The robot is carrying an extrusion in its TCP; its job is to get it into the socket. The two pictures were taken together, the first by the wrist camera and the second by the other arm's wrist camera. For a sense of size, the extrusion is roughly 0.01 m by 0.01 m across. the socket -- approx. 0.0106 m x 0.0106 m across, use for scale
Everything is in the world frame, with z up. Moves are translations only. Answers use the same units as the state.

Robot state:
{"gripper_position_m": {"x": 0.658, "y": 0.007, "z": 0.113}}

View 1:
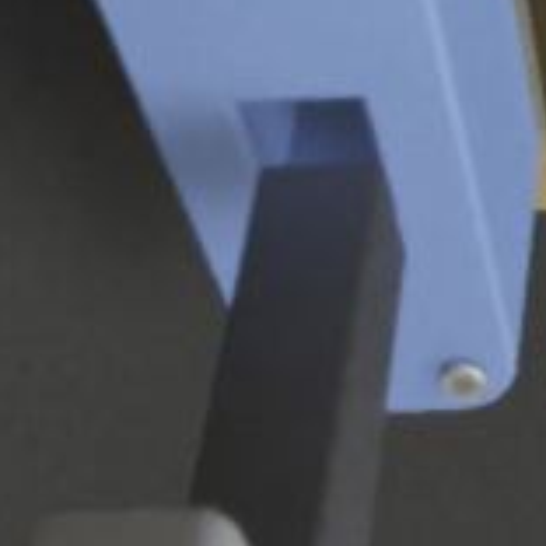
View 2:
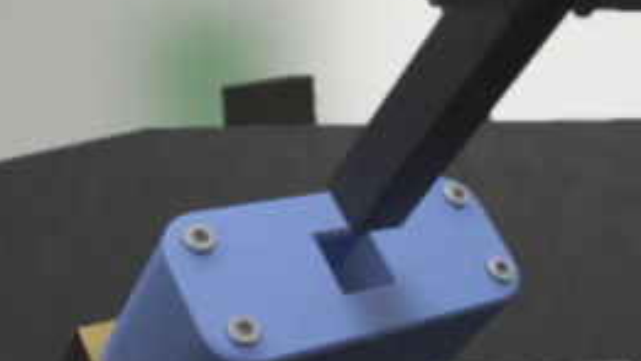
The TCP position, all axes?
{"x": 0.658, "y": 0.007, "z": 0.113}
